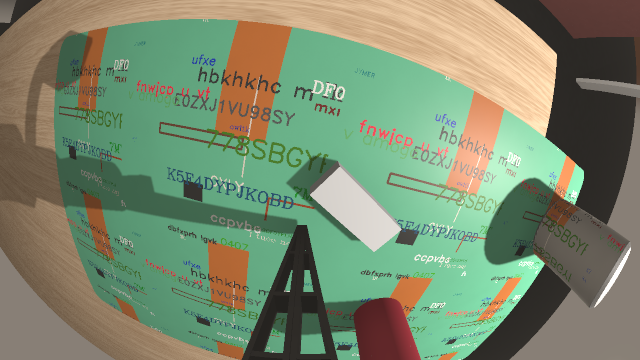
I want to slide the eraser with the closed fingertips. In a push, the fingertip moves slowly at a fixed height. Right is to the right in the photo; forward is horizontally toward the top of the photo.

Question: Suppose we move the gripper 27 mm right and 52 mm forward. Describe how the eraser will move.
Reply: It slides, and turns clockwise by about 45° (seen from above).

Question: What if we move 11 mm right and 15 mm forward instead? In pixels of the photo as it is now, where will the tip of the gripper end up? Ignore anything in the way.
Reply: (319, 211)
